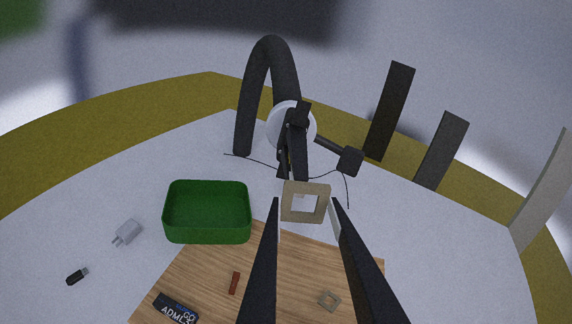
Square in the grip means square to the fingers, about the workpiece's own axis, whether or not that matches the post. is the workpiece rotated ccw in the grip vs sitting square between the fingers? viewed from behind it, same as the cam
no
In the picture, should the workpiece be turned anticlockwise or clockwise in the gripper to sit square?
anticlockwise
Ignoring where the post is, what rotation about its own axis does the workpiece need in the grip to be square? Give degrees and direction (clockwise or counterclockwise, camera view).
6° counterclockwise
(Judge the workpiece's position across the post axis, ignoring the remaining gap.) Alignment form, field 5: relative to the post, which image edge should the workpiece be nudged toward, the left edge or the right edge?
Left edge
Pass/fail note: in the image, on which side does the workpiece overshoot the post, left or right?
Right
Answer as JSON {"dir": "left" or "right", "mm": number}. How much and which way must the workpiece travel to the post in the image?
{"dir": "left", "mm": 2.2}
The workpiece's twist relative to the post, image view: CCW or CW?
CCW
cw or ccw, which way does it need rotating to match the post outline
cw
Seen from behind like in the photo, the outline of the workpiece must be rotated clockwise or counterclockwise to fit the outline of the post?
clockwise
